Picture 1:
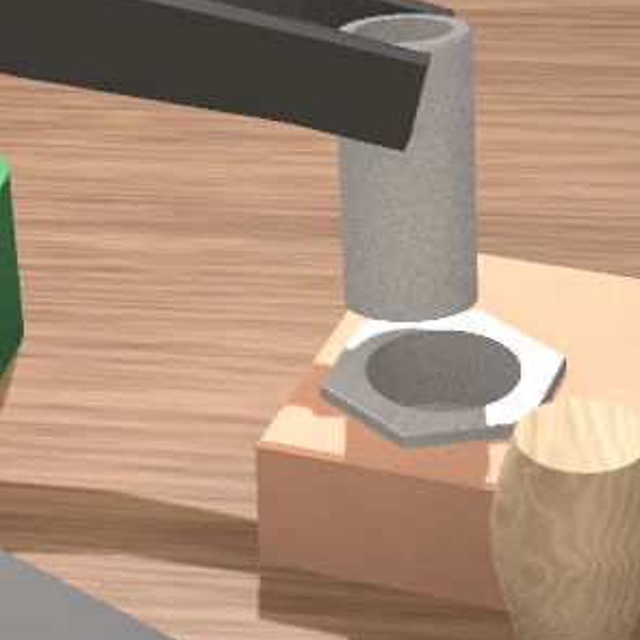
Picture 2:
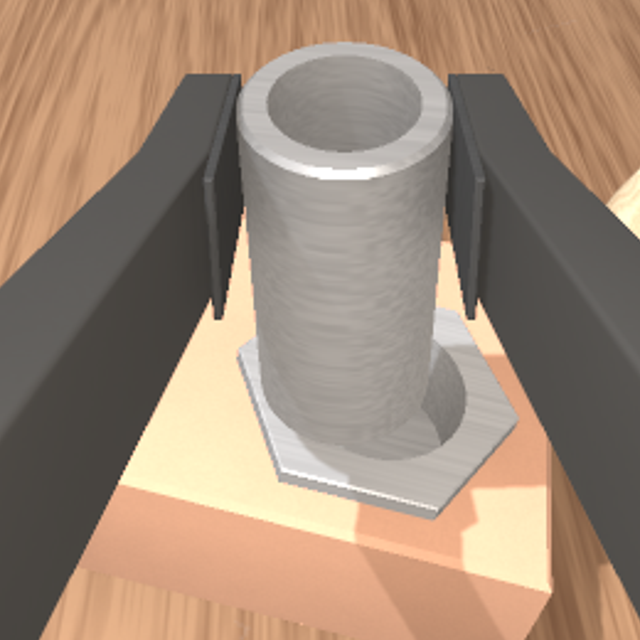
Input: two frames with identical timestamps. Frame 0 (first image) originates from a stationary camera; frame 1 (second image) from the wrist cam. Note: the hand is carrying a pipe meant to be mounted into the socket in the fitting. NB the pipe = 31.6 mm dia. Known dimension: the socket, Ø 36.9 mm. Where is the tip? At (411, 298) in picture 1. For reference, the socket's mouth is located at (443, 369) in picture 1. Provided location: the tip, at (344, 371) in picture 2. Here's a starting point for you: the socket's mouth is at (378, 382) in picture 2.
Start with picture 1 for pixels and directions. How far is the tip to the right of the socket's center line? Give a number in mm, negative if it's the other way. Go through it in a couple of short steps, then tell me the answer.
Tip at (411, 298), socket at (443, 369)
Gap along the axis ≈ 13.1 mm
Pushed straight in, it lands at (410, 346)
Its miss has a component of 33.0 px to the left
Scale that way ≈ 4.22 px/mm
Offset = 33.0 / 4.22 = 7.8 mm
Final answer: -7.8
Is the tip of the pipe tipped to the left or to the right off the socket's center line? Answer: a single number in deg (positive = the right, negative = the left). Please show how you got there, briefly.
Tip at (411, 298)
50 mm back along its center line: (405, 93)
If it were straight, that would be at (412, 107)
The difference has a component of 7.9 px to the left
At about 4.42 px/mm, that's 7.9 / 4.42 = 1.8 mm
Its rear end leans asin(1.8 / 50) = 2° that way, so its tip points to the right
Final answer: 2
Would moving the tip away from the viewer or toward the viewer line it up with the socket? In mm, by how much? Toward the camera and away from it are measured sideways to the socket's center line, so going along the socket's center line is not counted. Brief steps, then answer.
Picture 1: tip at (411, 298), socket at (443, 369)
Picture 2: tip at (344, 371), socket at (378, 382)
Let g be the gap along the axis, d the offset away from picture 1's camera, and s the offset to the right in picture 1
s ≈ -7.8 mm
In picture 1 it looks 16.7 mm out along the axis: 0.85 g + 0.53 d = 16.7
In picture 2 it looks -6.7 mm across the axis (right is positive): -0.92 d - 0.39 s = -6.7
Solving: g = 13.0 mm, d = 10.6 mm
Final answer: Toward, 10.6 mm
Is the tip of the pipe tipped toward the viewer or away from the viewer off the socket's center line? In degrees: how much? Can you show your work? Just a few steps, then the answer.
If it were straight, the pipe would be seen about 60° from end-on
It's seen about 70° from end-on
Its rear end leans 70 - 60 = 10° away from the viewer, so its tip points toward the viewer
Final answer: Toward, 10°
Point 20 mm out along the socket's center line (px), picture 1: (444, 296)
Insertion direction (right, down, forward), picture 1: [0.03, 0.82, 0.57]
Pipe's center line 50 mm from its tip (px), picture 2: (344, 175)
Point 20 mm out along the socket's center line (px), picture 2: (398, 315)
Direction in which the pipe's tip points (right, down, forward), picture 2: [0.00, 0.76, 0.66]
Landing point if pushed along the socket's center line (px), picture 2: (333, 414)
